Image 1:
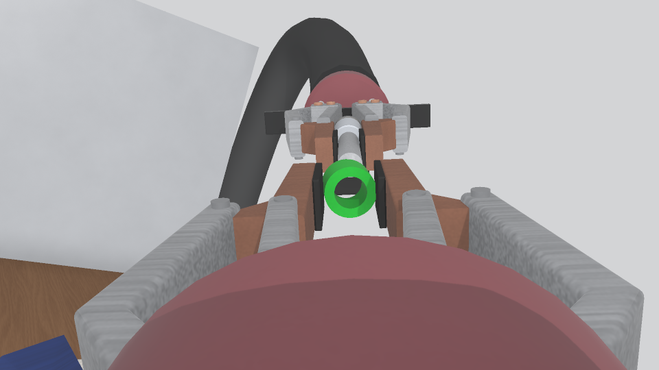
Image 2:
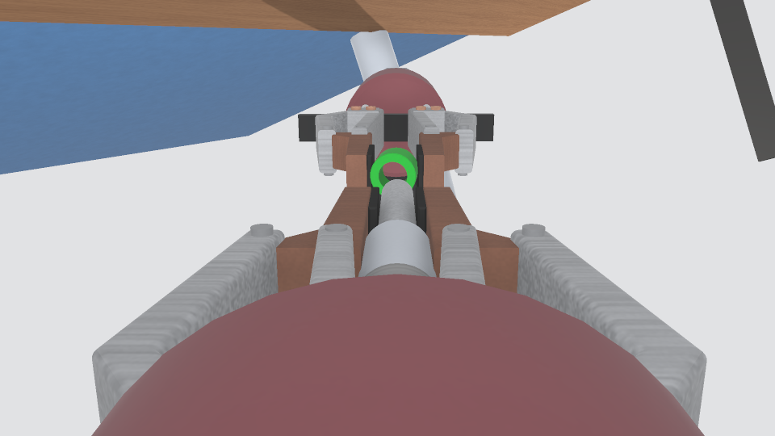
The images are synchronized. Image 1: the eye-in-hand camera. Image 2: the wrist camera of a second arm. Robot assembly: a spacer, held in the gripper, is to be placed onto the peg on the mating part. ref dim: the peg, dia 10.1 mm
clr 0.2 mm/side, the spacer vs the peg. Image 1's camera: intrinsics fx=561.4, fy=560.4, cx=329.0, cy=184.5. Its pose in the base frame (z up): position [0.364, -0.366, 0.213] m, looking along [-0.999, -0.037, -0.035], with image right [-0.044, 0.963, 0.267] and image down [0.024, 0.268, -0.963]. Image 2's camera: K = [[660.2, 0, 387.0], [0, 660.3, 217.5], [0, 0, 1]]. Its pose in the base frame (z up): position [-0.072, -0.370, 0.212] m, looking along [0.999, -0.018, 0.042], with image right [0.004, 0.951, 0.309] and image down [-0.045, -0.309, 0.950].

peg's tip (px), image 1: (350, 166)
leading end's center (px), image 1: (346, 183)
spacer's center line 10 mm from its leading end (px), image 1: (349, 190)
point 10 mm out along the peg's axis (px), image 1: (350, 171)
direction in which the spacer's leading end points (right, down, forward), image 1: [-0.08, -0.24, 0.97]
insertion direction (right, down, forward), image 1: [0.02, -0.24, 0.97]
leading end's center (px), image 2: (392, 176)
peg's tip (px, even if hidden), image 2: (397, 193)
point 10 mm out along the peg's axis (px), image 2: (397, 186)
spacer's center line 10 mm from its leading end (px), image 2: (395, 170)
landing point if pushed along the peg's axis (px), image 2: (392, 194)
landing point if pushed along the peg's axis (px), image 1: (345, 165)
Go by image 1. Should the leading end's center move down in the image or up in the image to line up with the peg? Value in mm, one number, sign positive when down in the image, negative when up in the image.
+0.4
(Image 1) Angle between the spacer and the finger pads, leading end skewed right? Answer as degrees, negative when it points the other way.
-6
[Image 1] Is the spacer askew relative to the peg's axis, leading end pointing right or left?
left
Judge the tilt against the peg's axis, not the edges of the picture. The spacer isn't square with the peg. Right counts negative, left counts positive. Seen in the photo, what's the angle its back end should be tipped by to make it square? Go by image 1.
6°
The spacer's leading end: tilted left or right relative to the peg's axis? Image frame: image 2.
left
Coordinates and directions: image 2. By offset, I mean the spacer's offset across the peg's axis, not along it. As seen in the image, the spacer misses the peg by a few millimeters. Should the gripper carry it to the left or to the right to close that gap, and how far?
To the right, 1.7 mm
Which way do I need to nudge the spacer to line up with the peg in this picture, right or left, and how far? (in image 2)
Right, 1.7 mm
